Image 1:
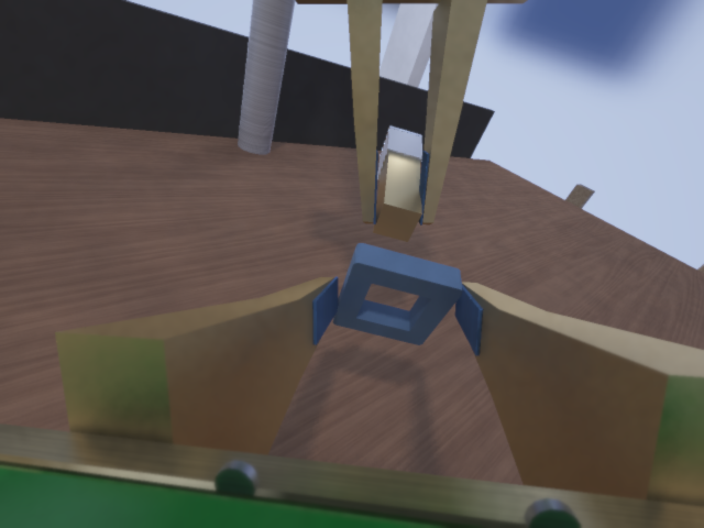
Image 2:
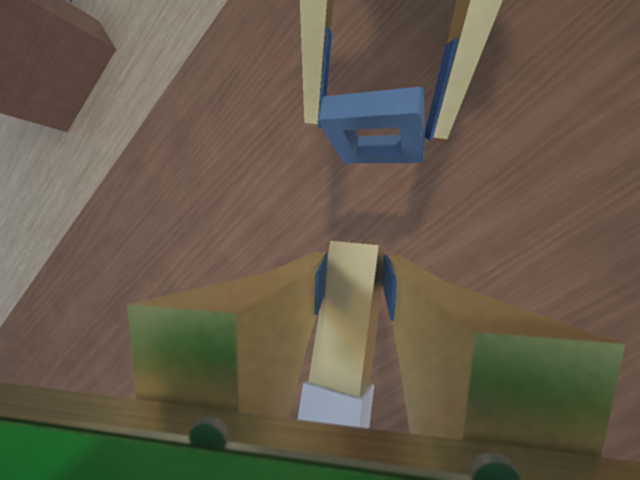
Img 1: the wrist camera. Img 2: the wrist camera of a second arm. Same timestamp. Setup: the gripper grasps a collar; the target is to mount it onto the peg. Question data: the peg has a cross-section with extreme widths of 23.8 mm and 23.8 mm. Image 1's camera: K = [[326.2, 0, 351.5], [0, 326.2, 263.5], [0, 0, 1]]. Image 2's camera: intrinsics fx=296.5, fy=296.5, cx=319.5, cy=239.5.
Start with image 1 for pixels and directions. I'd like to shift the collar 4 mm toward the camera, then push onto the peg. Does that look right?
No. That move goes the wrong way. Shift the collar 4 mm away from the camera. Then guide it straight on.
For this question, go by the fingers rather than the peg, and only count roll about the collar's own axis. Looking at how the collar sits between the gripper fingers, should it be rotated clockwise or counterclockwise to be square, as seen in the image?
Counterclockwise
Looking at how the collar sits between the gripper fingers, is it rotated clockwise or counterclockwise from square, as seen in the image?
Clockwise
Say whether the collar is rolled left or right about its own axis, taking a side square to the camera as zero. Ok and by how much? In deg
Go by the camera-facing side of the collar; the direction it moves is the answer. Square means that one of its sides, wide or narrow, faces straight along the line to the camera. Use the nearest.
right, 17°
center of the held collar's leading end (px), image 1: (393, 288)
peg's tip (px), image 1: (396, 223)
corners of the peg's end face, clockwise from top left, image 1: (384, 203), (422, 213), (408, 242), (372, 232)
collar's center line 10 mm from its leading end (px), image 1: (392, 304)
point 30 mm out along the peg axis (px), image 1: (395, 257)
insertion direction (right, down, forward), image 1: [0.12, -0.71, 0.70]
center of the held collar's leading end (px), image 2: (374, 143)
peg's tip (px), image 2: (359, 247)
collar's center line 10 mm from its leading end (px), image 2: (377, 126)
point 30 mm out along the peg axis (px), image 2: (367, 192)
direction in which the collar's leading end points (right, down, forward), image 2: [-0.16, 0.97, -0.17]
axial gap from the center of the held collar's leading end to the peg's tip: 56 mm
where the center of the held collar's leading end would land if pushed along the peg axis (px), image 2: (360, 246)
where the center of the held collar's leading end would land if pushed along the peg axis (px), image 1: (396, 218)
